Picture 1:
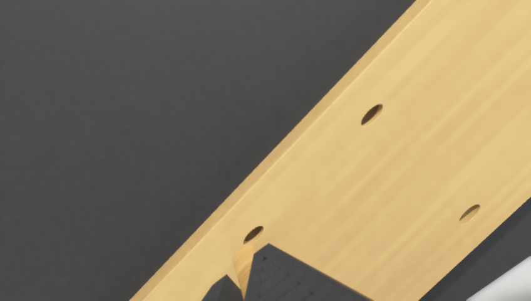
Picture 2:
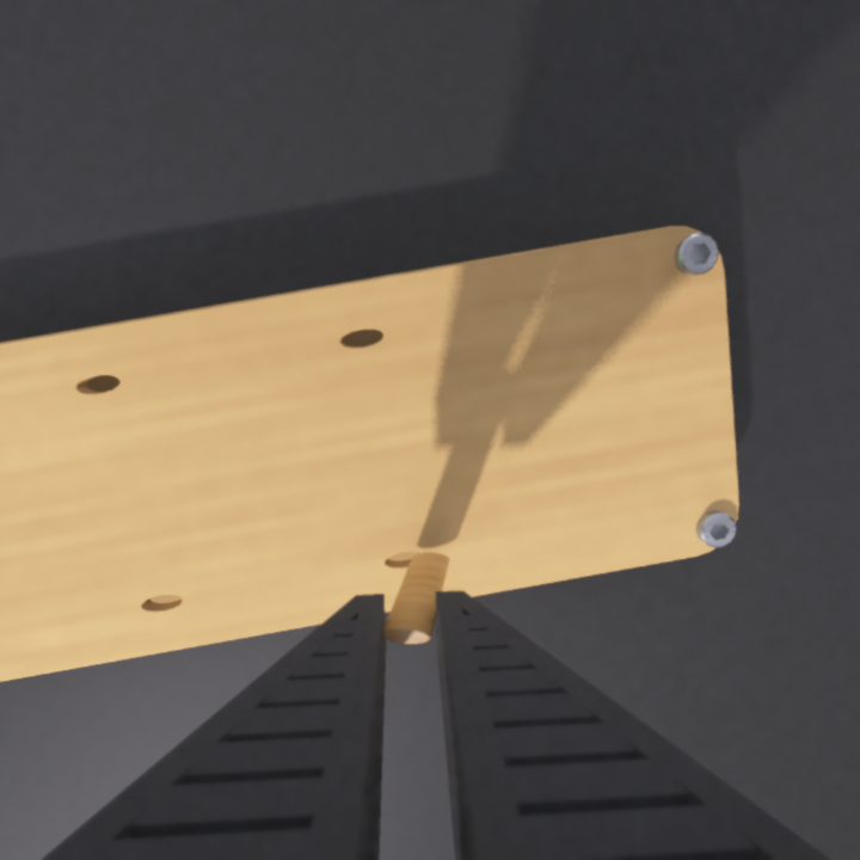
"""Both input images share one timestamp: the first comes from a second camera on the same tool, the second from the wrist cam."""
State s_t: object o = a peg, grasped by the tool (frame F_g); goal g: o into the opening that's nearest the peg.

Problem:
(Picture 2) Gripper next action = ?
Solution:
Swing the peg's back end 11° to the right, pivoting on its leading end. Twist it 9° anticlockwise, as seen from its back end. Shift the peg 4.9 mm to the left and 0.9 mm away from the viewer. Then slide it straight in.

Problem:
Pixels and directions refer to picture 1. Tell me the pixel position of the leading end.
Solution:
(242, 252)

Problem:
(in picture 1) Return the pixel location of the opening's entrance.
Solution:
(253, 236)

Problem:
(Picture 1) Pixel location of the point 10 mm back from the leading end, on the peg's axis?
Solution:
(247, 266)

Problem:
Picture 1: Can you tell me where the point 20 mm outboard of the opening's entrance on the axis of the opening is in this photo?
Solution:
(256, 274)

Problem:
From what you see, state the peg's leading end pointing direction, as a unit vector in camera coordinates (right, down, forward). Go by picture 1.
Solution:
[-0.19, -0.08, 0.98]

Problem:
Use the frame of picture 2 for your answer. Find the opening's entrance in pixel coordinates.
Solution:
(404, 559)

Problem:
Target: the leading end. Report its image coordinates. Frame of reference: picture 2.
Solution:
(430, 558)

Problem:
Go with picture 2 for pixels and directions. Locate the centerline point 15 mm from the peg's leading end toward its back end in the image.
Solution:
(417, 599)

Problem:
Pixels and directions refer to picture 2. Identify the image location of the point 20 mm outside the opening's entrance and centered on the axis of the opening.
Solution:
(404, 615)

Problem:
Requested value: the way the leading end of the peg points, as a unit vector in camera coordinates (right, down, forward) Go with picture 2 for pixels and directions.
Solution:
[0.14, -0.21, 0.97]

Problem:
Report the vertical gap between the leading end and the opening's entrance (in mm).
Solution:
2.0

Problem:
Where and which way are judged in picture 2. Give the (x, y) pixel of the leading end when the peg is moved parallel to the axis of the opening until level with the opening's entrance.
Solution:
(430, 553)

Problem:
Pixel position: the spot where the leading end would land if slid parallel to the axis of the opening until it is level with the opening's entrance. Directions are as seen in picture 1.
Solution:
(242, 248)
